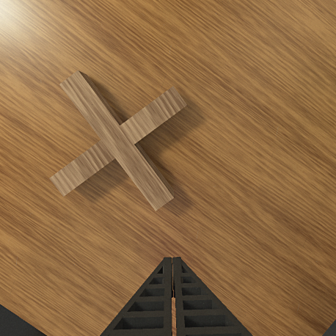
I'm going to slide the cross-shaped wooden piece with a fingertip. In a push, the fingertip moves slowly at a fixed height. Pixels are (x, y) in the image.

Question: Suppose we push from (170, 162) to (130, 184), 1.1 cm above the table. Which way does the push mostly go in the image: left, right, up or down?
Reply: left

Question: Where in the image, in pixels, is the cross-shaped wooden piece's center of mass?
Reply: (120, 140)

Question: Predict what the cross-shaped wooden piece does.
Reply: It slides, and turns clockwise by about 25° (seen from above).
